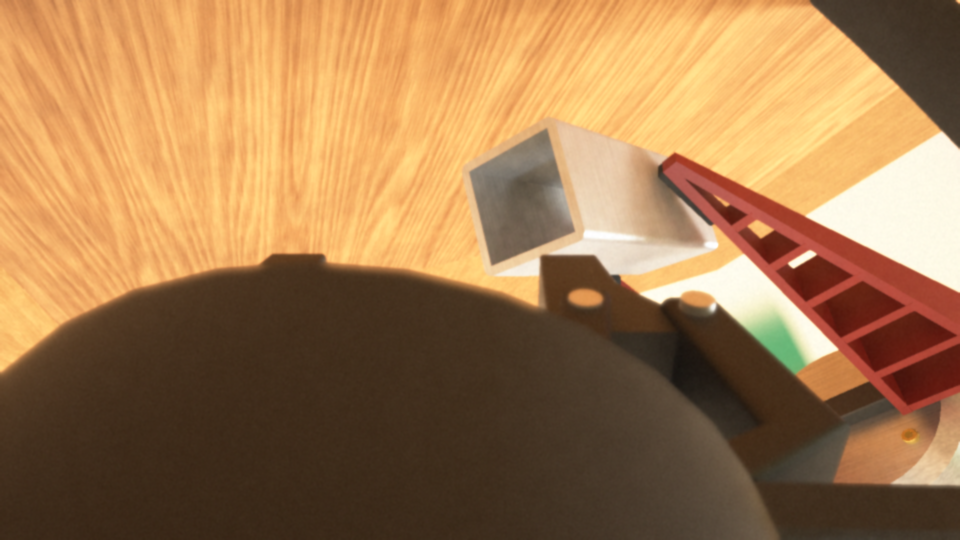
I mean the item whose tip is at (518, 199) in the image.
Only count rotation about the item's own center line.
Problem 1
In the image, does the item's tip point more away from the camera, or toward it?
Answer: Toward
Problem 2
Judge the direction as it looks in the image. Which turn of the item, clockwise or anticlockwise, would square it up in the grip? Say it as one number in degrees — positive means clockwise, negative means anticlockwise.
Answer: -15.3
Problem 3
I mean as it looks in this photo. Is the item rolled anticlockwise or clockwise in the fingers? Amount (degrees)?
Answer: 15.3 degrees clockwise
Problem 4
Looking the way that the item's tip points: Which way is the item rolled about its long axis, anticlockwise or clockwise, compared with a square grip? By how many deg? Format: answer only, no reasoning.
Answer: 15.3 degrees anticlockwise
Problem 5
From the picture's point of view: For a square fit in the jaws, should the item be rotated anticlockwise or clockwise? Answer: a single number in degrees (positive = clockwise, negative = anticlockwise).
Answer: -15.3
